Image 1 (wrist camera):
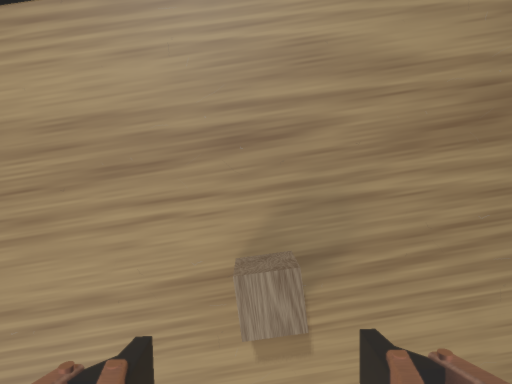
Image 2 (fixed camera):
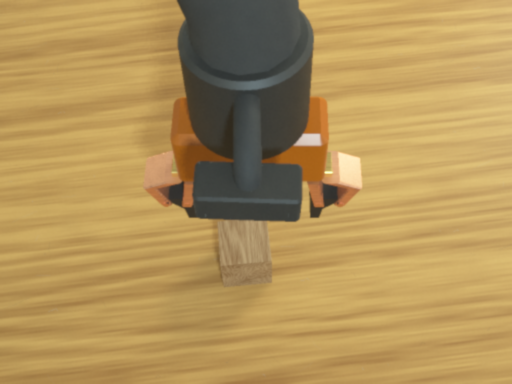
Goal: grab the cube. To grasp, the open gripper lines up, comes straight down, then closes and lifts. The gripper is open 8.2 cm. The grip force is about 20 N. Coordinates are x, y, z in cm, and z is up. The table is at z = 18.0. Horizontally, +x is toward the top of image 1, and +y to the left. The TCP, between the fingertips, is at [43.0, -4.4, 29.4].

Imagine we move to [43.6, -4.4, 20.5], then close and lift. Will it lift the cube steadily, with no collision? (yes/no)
yes

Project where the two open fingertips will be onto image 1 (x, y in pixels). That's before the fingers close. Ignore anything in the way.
[191, 276] and [313, 272]
